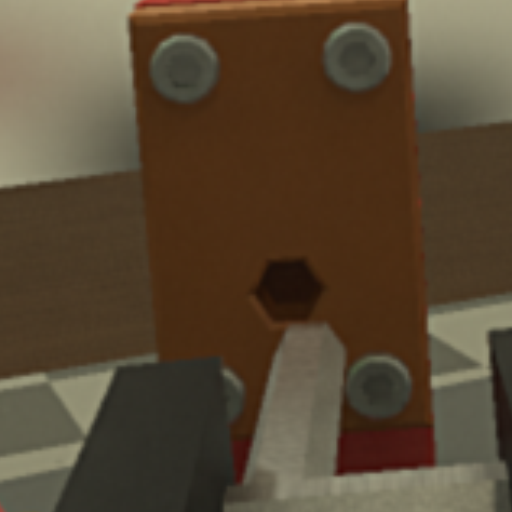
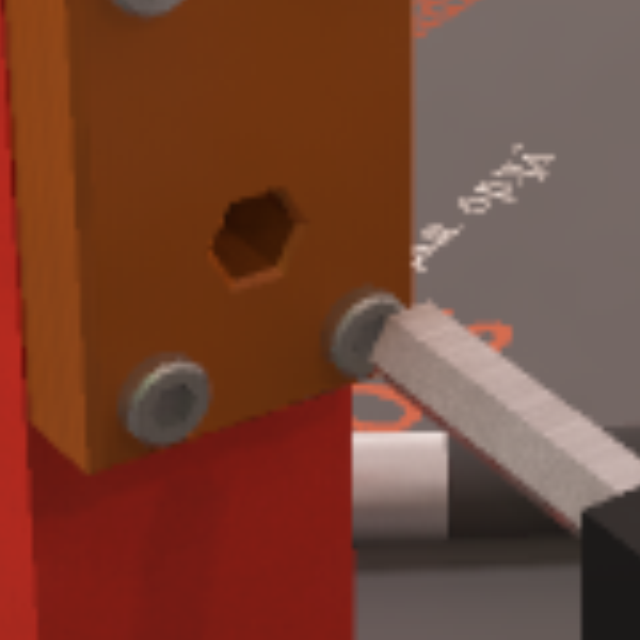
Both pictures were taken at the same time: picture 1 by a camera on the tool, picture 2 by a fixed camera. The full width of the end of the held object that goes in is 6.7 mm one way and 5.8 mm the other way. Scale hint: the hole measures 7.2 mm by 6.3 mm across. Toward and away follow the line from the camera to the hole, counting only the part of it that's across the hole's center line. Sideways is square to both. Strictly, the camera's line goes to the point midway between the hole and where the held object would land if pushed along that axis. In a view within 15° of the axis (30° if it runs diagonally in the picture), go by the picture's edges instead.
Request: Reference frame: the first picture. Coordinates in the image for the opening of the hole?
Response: [288, 293]
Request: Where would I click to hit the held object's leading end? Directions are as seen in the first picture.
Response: [310, 352]
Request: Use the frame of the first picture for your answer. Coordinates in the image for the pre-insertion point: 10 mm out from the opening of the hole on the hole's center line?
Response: [285, 320]
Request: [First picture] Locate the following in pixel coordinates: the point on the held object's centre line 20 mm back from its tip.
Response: [298, 419]
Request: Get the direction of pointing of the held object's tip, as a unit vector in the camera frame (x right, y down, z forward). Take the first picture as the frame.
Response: [0.01, -0.14, 0.99]
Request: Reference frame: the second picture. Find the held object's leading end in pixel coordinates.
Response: [407, 342]
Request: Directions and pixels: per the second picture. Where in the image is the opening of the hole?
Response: [258, 239]
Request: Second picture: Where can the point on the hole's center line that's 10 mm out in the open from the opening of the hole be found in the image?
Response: [332, 297]
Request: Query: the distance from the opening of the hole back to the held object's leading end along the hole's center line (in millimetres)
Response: 15.7
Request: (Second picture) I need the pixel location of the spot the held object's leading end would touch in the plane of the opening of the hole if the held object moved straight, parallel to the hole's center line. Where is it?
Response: [287, 250]
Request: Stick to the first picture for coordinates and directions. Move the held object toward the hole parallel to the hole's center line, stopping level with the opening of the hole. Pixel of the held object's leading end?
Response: [313, 307]
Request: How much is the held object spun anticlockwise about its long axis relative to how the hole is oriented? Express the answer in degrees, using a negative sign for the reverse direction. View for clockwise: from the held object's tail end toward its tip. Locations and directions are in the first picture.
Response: +2
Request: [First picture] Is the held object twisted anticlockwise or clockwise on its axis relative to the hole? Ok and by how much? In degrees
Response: 2° anticlockwise
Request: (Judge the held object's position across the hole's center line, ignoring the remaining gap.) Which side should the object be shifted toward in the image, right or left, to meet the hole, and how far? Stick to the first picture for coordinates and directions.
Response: Left, 2.7 mm
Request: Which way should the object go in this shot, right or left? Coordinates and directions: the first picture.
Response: It should go left.
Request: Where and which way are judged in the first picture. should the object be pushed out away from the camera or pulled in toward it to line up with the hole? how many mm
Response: pulled in toward the camera, 1.2 mm
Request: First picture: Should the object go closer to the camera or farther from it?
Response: Closer
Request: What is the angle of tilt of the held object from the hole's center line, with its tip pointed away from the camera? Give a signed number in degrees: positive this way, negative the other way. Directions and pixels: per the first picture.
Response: +1
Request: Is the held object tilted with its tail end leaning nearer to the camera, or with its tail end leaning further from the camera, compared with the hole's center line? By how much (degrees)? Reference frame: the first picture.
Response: 1° nearer
